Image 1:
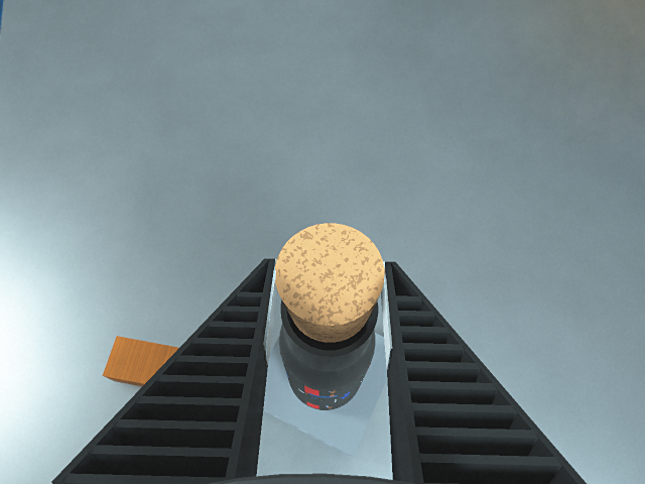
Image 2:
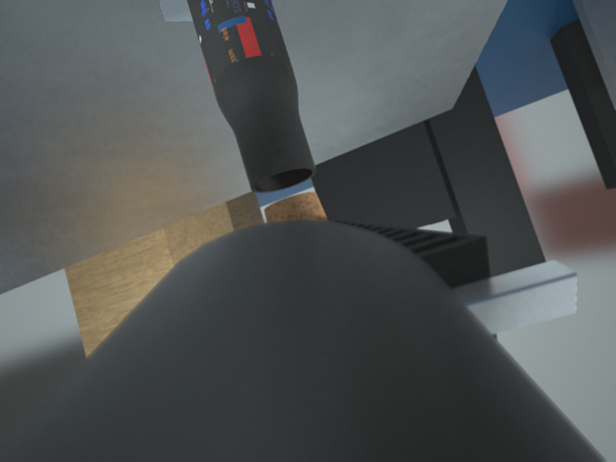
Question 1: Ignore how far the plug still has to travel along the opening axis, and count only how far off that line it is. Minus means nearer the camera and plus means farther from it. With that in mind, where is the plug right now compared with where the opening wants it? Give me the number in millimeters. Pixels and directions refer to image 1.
-1.4 mm
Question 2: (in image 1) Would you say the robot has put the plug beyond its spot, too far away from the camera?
No
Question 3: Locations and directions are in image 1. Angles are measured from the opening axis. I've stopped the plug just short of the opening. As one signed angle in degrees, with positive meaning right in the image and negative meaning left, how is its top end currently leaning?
-1.5°
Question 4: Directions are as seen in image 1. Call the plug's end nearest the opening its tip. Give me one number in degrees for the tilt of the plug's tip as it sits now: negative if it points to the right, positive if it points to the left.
-1.5°
